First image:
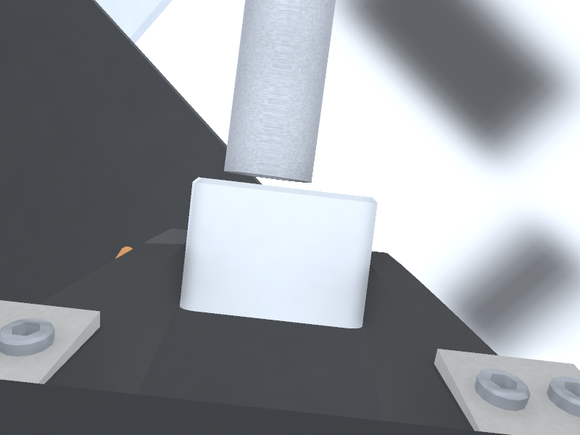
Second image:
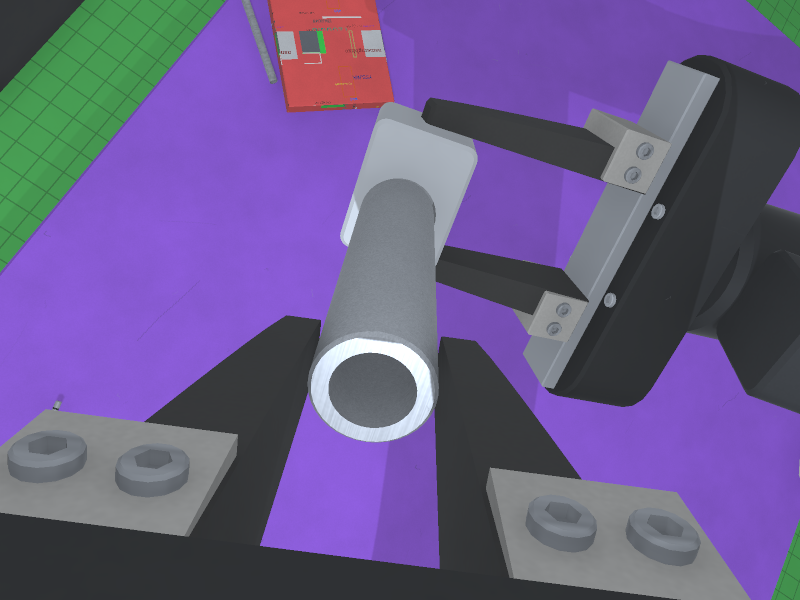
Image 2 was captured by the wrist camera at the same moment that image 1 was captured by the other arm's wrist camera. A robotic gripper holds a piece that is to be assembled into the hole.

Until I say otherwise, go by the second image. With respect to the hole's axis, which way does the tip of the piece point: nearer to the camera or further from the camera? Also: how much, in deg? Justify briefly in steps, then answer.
If it were straight, the piece would be seen about 19° from end-on
It's seen about 18° from end-on
Its back end leans 19 - 18 = 1° nearer to the camera, so its tip points further from the camera
Answer: 1° further
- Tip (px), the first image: (267, 177)
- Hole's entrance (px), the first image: (264, 185)
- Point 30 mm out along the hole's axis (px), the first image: (278, 61)
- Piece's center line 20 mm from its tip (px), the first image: (278, 95)
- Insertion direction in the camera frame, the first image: [-0.11, 0.99, 0.06]
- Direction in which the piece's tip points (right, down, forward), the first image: [-0.13, 0.99, 0.04]
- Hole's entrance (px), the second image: (398, 215)
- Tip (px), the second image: (396, 215)
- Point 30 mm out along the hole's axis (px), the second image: (394, 253)
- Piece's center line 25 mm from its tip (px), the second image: (392, 245)
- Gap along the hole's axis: 2.1 mm
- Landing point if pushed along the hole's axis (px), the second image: (397, 212)
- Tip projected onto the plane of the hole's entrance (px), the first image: (267, 185)
